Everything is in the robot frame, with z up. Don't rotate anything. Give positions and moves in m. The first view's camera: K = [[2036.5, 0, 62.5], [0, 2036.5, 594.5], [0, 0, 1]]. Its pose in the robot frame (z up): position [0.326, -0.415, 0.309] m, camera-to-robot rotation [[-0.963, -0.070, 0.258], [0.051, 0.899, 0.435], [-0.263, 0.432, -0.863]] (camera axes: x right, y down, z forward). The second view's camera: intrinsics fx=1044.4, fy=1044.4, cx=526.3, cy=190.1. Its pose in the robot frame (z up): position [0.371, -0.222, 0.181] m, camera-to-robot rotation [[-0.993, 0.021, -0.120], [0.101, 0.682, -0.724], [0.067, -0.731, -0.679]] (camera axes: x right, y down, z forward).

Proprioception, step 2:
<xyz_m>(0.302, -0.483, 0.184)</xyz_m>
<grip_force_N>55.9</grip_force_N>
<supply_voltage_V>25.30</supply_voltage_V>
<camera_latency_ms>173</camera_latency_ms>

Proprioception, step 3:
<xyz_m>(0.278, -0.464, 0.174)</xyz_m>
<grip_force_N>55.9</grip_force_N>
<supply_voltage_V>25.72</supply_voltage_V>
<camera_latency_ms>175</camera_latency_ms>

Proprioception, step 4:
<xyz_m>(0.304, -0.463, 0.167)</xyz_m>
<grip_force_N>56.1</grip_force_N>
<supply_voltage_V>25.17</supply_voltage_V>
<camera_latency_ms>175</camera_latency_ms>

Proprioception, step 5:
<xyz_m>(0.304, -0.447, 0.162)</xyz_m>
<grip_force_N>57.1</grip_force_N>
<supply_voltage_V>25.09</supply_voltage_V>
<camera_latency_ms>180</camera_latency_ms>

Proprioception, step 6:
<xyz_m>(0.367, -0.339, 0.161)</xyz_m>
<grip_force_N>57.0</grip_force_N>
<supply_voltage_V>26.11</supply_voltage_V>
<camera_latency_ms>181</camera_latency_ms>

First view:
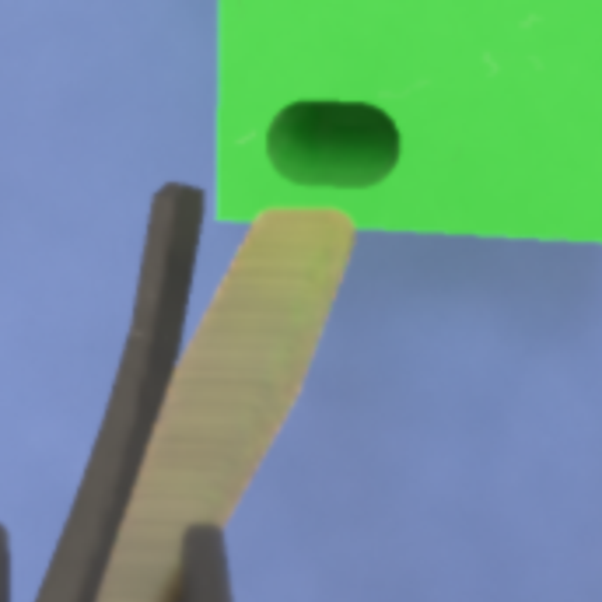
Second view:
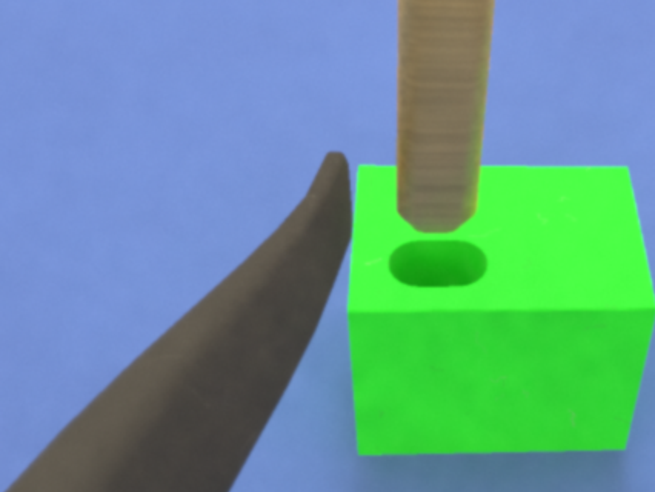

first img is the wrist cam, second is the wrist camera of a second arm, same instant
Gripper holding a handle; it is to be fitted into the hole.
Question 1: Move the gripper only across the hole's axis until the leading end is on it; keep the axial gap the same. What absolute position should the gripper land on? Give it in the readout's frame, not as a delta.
(0.366, -0.345, 0.161)
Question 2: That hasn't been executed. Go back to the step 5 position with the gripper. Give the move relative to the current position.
(-0.063, -0.108, 0.001)
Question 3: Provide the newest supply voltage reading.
26.11 V
